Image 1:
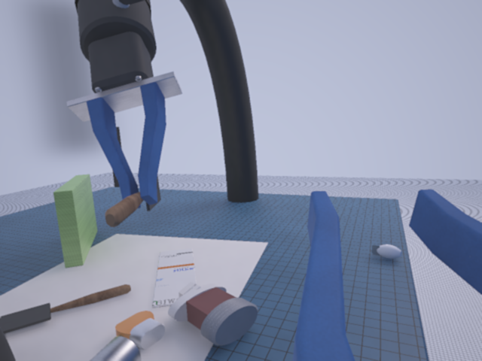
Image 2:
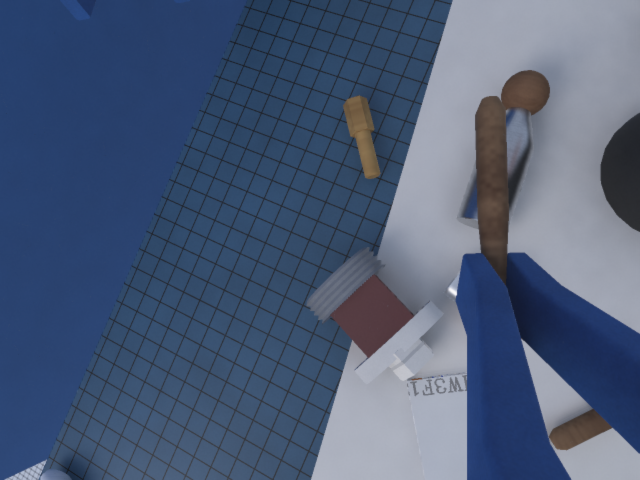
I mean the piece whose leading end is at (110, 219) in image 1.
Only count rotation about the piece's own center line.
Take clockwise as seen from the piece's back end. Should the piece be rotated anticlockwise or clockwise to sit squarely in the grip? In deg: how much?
Clockwise, 10.2°
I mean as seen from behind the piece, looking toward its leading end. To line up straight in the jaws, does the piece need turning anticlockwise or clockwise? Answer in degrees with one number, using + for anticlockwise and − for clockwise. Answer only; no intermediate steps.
-10.2
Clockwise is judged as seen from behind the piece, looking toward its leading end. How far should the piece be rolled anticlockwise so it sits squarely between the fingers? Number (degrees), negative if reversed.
-10.2
